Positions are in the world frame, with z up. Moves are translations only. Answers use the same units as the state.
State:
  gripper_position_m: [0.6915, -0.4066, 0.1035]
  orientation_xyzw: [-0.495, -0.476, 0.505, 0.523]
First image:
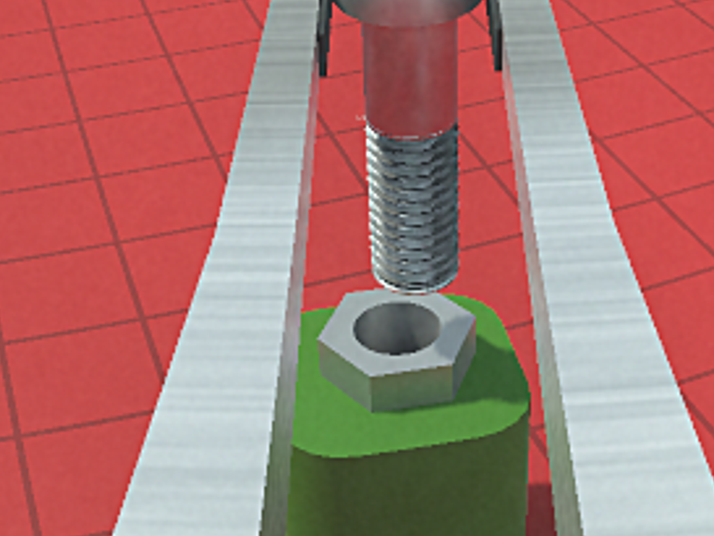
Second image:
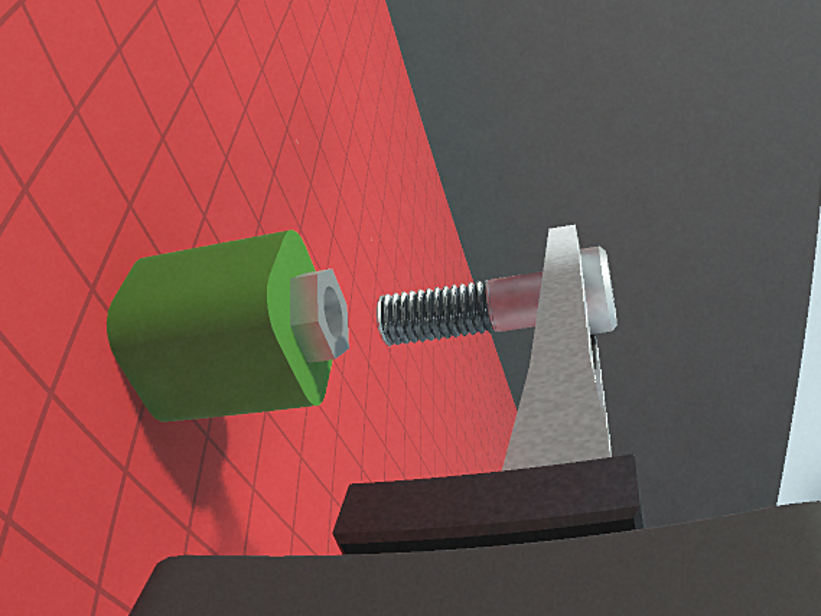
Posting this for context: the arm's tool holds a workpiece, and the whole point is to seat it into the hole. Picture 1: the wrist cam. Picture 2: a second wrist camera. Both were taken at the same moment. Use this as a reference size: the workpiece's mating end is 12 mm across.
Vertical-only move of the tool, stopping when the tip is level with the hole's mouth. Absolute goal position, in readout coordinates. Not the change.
[0.6915, -0.4066, 0.0915]
